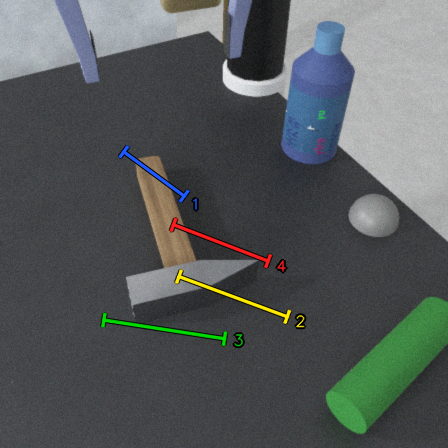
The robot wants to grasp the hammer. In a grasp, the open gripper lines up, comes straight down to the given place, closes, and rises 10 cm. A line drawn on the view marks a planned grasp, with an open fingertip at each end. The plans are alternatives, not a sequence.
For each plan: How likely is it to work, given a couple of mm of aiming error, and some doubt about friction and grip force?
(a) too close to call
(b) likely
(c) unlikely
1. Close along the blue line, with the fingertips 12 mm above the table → c
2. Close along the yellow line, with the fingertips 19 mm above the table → c
